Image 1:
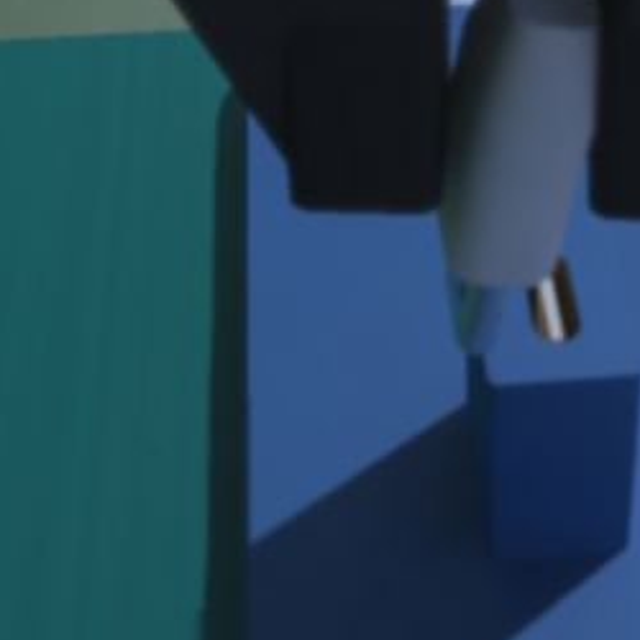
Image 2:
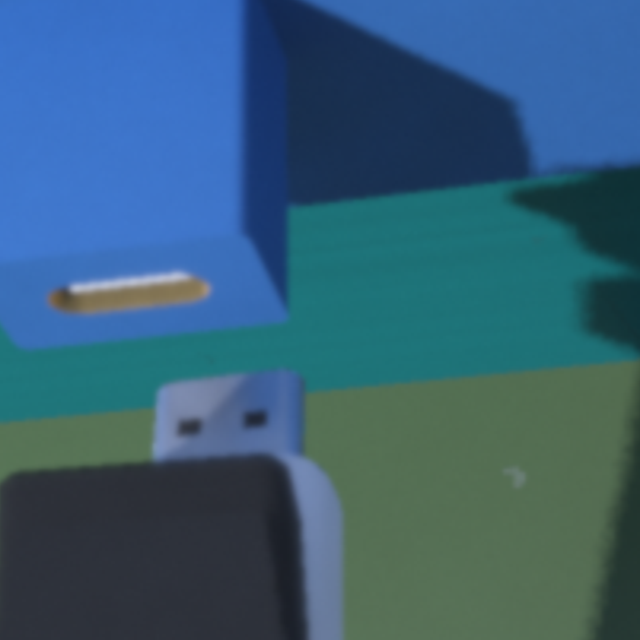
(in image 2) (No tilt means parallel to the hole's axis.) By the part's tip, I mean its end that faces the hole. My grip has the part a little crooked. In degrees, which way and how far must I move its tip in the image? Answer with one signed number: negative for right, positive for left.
2°
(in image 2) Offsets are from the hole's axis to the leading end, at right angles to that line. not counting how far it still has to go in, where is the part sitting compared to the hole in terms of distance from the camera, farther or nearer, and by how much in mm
farther, 4 mm
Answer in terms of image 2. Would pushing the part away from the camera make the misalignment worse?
Yes
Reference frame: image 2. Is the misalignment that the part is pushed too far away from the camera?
Yes
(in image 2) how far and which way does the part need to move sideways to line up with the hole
6 mm left
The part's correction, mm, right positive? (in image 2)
-6 mm
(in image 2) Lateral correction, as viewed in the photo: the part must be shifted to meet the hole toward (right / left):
Left
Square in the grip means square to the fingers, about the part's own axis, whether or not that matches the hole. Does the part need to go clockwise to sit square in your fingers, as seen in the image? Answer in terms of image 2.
Yes
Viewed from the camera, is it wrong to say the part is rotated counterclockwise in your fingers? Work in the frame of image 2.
No
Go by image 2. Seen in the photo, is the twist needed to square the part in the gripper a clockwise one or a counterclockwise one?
It's a clockwise twist.
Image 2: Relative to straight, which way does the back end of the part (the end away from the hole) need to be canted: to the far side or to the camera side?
Far side
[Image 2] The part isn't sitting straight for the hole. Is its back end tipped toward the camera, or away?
Toward
